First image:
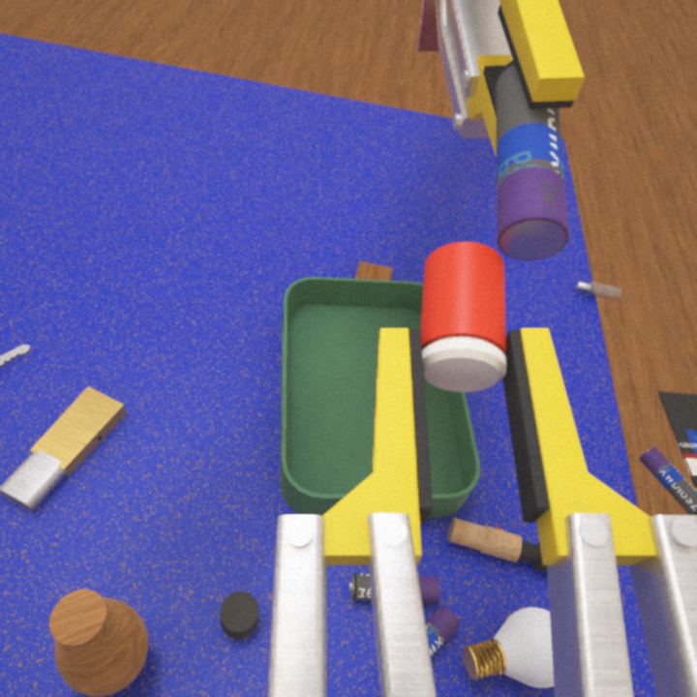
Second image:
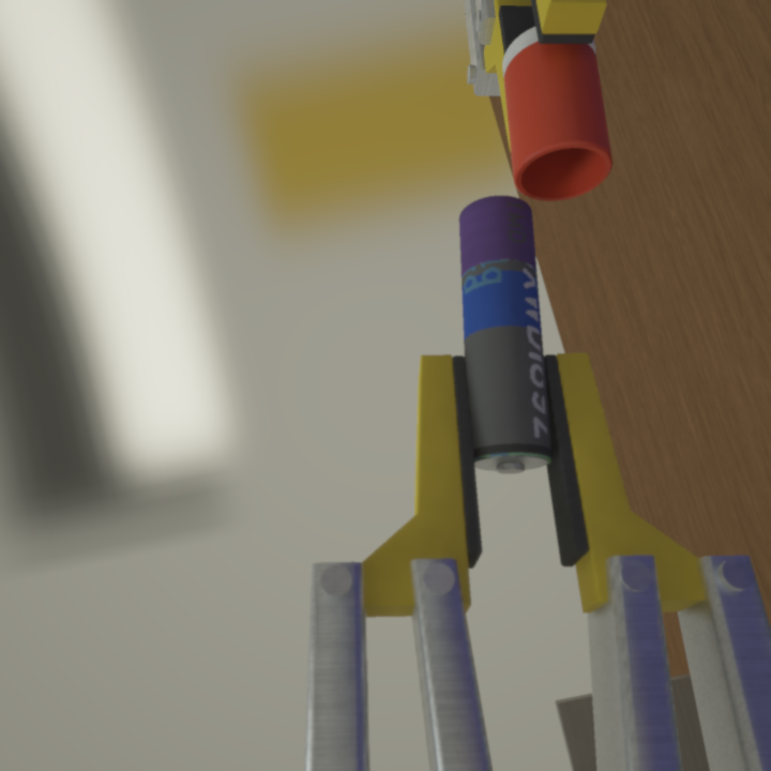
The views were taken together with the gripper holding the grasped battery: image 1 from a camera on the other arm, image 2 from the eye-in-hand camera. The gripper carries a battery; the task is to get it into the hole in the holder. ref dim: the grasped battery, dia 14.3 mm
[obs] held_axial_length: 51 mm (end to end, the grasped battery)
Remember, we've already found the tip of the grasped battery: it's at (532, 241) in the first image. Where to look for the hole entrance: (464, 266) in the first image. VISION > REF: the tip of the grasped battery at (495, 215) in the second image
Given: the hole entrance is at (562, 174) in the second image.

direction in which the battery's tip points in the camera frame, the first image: [-0.11, 0.88, -0.47]
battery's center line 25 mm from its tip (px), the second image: (502, 331)
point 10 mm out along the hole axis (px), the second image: (568, 223)
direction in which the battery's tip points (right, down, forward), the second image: [0.00, -0.95, 0.32]
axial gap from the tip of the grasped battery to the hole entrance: 0.3 mm
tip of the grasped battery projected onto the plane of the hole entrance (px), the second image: (495, 213)
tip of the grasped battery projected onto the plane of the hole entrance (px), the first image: (532, 242)
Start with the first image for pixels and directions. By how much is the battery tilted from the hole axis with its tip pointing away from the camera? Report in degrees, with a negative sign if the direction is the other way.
1
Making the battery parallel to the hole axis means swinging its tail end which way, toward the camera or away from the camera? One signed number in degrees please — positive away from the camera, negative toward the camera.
1
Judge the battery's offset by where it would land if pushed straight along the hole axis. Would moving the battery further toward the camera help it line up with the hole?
No
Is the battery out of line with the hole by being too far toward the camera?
Yes
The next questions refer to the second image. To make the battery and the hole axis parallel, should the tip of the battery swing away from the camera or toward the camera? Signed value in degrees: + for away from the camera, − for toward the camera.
-1
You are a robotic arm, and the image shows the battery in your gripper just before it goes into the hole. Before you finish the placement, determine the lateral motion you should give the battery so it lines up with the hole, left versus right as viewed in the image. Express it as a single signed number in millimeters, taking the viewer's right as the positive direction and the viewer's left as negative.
+13.1 mm
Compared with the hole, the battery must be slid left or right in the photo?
Right
